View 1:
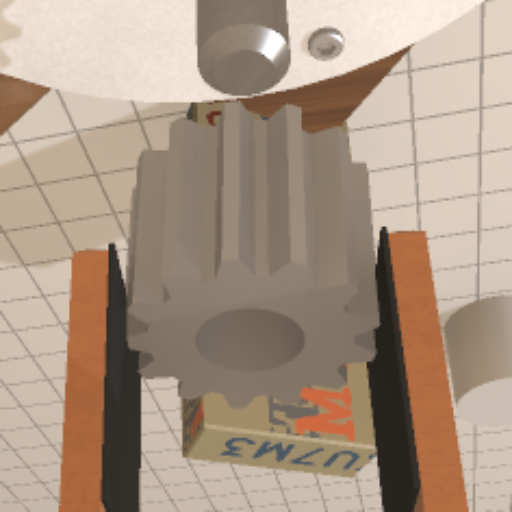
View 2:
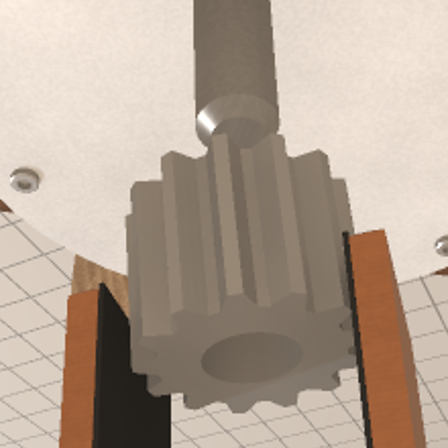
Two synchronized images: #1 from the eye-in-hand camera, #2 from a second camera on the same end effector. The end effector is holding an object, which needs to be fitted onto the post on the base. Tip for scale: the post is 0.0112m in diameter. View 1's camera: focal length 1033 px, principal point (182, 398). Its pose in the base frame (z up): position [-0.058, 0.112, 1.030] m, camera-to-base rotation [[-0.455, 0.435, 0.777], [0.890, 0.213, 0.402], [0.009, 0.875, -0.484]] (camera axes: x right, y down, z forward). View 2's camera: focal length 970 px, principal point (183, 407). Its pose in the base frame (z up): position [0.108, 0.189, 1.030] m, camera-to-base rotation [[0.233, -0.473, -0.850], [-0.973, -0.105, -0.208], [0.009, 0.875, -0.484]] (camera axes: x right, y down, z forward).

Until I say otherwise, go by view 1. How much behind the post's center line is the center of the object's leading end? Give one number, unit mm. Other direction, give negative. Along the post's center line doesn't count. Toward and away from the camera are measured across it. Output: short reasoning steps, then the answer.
View 1: leading end at (249, 191), post at (244, 73)
View 2: leading end at (236, 210), post at (238, 137)
Let g be the gap along the axis, d the offset away from view 1's camera, and s the offset to the right in view 1
s ≈ -0.1 mm
In view 1 it looks 12.8 mm out along the axis: 0.69 g + 0.72 d = 12.8
In view 2 it looks 8.5 mm out along the axis: 0.71 g - 0.68 d + 0.17 s = 8.5
Solving: g = 15.1 mm, d = 3.3 mm
So: +3.3

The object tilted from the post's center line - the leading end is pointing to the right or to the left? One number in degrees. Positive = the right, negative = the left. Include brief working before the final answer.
Leading end at (249, 191)
20 mm back along its center line: (249, 334)
If it were straight, that would be at (257, 339)
The difference has a component of 7.2 px to the left
At about 9.59 px/mm, that's 7.2 / 9.59 = 0.8 mm
Its rear end leans asin(0.8 / 20) = 2° that way, so its leading end points to the right
So: +2

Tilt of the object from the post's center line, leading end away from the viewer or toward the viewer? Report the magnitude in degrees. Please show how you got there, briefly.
If it were straight, the object would be seen about 50° from end-on
It's seen about 47° from end-on
Its rear end leans 50 - 47 = 3° toward the viewer, so its leading end points away from the viewer
So: 3 degrees away
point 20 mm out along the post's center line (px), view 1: (251, 206)
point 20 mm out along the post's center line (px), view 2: (244, 259)
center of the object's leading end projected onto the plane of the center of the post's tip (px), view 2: (231, 119)
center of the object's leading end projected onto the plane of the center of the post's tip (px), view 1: (244, 94)
